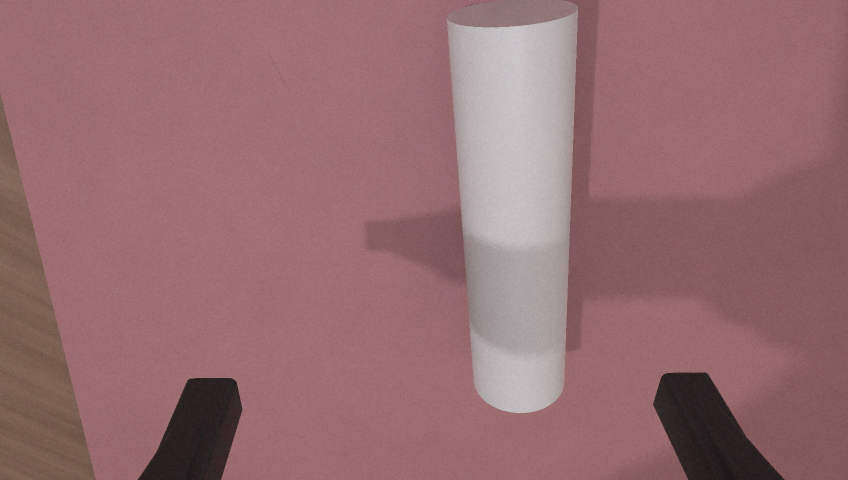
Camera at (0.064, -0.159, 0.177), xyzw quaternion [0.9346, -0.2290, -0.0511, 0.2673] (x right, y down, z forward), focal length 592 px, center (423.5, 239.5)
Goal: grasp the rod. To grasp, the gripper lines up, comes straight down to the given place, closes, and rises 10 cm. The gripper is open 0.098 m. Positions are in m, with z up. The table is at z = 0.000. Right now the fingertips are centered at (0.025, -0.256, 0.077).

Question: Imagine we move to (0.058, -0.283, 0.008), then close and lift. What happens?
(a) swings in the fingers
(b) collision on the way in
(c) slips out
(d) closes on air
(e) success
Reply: e
